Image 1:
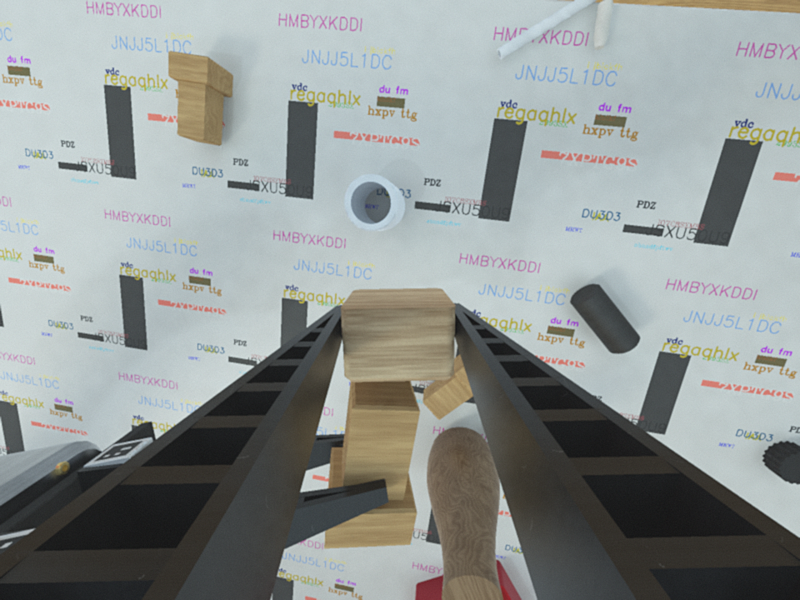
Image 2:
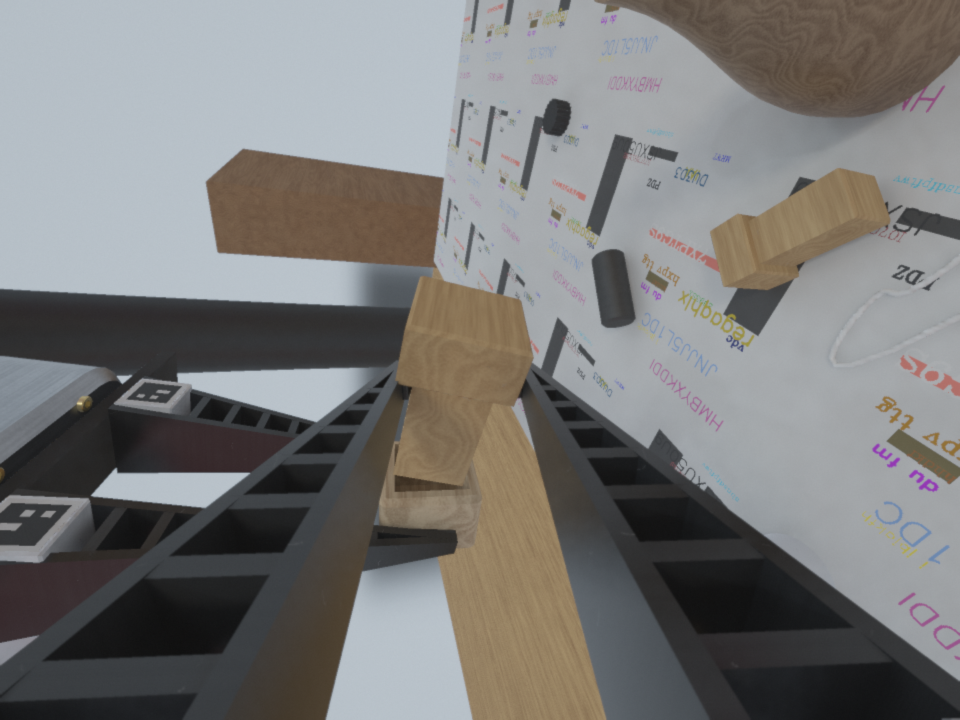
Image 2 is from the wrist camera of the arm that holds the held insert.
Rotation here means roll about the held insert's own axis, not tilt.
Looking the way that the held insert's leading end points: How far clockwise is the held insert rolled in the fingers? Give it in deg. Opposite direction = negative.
+2
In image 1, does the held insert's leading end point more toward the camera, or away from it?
Toward
